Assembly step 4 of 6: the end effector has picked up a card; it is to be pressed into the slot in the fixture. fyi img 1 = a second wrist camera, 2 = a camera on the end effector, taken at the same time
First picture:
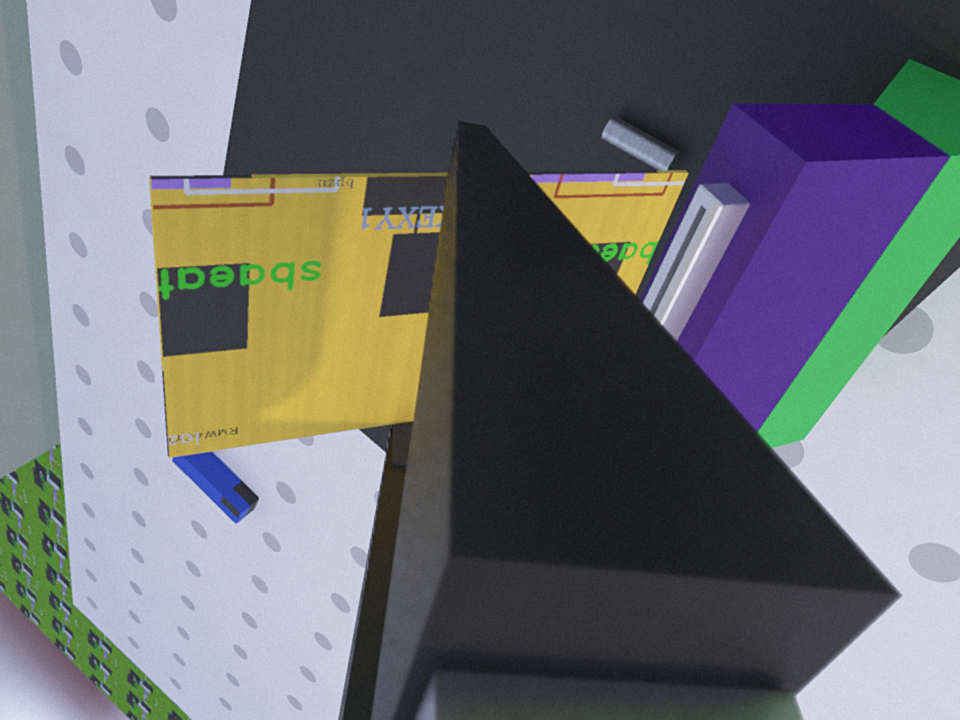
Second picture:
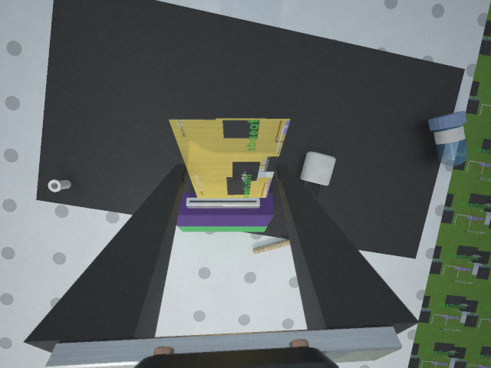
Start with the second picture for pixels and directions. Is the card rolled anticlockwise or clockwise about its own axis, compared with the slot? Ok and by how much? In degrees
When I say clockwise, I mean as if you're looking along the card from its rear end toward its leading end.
1.0 degrees anticlockwise
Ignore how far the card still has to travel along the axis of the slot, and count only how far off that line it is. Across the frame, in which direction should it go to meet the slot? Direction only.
left
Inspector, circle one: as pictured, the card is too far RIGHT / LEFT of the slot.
Right
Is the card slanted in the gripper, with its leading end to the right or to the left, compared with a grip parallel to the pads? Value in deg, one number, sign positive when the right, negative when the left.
0.5
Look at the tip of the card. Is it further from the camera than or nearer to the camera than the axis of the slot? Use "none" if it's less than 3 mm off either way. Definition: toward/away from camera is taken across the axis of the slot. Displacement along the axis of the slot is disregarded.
none
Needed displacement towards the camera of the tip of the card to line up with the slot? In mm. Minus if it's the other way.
0.1
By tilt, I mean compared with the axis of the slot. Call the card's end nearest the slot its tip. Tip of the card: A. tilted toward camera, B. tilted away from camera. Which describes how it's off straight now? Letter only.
A
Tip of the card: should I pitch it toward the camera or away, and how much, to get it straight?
Away, 3.2°
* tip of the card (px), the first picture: [634, 294]
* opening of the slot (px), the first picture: [647, 321]
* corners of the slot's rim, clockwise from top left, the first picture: [699, 207], [704, 213], [606, 412], [602, 406]
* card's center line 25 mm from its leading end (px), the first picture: [520, 305]
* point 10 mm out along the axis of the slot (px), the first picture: [608, 327]
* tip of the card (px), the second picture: [232, 197]
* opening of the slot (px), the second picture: [223, 201]
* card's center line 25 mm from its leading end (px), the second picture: [231, 183]
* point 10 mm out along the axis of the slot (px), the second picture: [222, 196]
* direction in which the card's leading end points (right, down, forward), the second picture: [-0.04, 0.47, 0.88]
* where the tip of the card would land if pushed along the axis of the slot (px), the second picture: [232, 200]
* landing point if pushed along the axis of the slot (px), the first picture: [659, 291]
